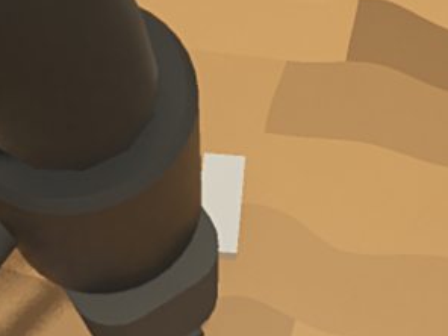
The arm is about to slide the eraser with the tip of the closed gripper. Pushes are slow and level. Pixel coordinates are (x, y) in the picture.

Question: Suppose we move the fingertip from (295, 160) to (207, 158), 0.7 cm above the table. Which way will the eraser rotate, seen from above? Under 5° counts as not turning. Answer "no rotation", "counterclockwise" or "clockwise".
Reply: counterclockwise
